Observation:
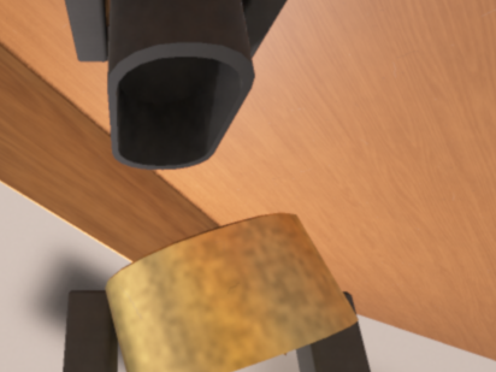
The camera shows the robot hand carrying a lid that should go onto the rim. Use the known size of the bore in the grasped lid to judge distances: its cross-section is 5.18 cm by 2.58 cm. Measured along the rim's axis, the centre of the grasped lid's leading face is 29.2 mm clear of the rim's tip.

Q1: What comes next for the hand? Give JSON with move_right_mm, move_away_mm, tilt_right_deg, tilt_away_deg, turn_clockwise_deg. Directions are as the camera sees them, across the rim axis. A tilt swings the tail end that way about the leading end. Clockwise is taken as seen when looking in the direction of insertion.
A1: {"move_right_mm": -2.0, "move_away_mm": -2.2, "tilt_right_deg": -18, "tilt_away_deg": 4, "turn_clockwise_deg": 1}

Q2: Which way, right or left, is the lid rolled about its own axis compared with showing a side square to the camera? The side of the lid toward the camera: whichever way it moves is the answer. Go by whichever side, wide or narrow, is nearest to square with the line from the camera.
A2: Right

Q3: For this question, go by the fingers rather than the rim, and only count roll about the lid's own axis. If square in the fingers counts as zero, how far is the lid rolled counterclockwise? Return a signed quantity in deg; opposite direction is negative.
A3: -7

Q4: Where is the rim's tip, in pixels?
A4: [169, 126]

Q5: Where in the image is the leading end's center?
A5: [188, 275]

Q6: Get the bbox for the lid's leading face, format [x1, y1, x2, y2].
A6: [105, 212, 295, 311]

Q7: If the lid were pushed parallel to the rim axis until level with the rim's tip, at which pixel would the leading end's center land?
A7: [179, 130]
